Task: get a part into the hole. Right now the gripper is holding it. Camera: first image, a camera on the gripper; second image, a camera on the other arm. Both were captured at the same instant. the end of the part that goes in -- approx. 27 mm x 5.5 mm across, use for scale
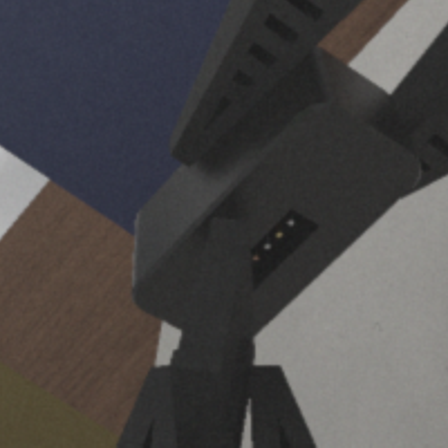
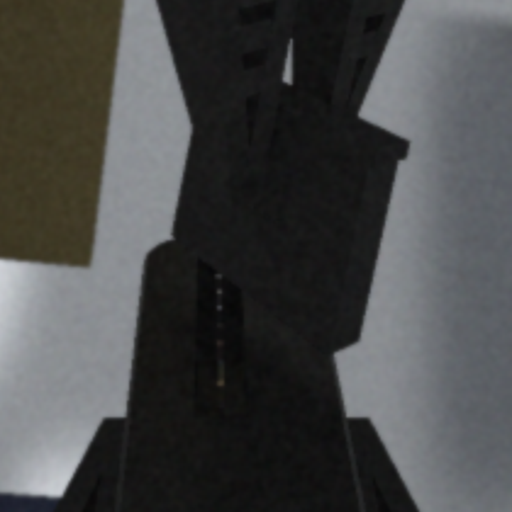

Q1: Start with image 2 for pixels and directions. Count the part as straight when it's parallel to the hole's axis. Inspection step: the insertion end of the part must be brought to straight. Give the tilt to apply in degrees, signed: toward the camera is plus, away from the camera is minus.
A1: -9°

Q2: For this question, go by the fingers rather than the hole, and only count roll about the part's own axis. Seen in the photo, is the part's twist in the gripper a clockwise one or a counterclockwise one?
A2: It's a counterclockwise twist.

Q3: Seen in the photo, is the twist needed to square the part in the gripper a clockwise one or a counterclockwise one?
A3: It's a clockwise twist.

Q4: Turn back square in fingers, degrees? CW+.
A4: +2°

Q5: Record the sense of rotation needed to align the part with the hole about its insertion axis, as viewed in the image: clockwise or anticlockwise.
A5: clockwise

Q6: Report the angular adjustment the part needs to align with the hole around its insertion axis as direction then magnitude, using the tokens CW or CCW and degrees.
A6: CW 41

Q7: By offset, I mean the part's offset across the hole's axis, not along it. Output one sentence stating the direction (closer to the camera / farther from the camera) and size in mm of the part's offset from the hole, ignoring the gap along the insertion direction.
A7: The part is 1 mm closer to the camera.

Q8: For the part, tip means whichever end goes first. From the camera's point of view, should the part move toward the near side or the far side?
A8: Toward the far side.

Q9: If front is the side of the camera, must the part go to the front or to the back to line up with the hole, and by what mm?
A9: To the back, 1 mm.

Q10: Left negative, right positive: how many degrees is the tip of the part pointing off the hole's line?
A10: -11°

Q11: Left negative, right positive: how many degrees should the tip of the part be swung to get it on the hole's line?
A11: 11°

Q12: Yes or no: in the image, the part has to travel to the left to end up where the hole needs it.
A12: Yes
